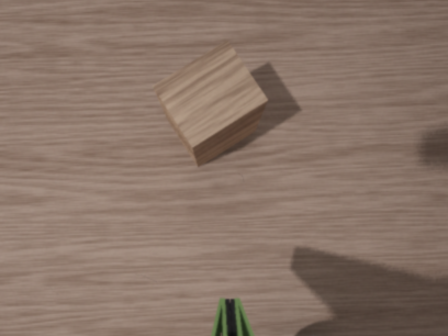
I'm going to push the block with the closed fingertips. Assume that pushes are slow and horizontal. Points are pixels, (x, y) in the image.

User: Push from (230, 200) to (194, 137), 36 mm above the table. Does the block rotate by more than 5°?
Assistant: Yes

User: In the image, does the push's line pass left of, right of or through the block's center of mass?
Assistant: Left of it

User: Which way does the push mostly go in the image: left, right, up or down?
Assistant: up
